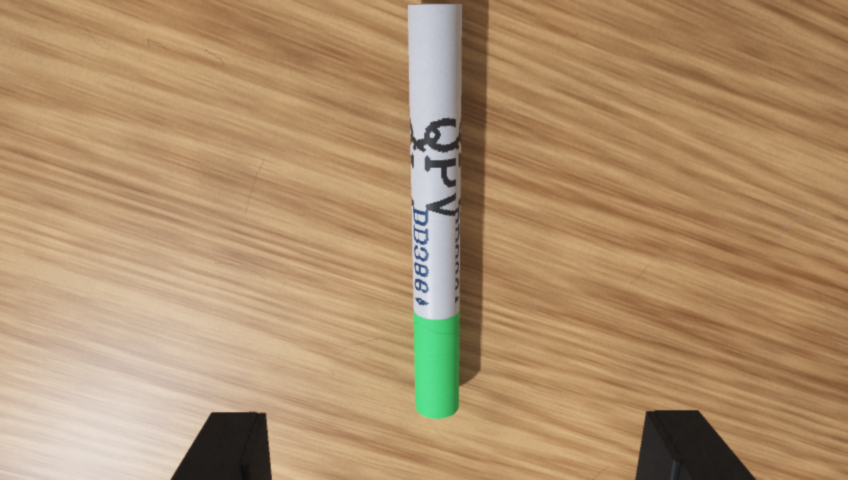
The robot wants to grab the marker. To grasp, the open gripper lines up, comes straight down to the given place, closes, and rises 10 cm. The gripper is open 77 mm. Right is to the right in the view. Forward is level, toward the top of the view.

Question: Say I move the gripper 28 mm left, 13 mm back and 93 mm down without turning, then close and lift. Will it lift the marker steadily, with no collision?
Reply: Yes.

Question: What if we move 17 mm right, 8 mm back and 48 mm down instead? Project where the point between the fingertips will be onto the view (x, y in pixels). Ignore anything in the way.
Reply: (505, 362)

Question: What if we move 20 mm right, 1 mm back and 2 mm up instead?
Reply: (550, 458)

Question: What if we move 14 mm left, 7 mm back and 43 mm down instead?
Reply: (395, 368)

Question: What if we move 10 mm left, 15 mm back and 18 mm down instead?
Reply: (410, 450)

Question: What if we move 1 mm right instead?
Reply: (459, 450)
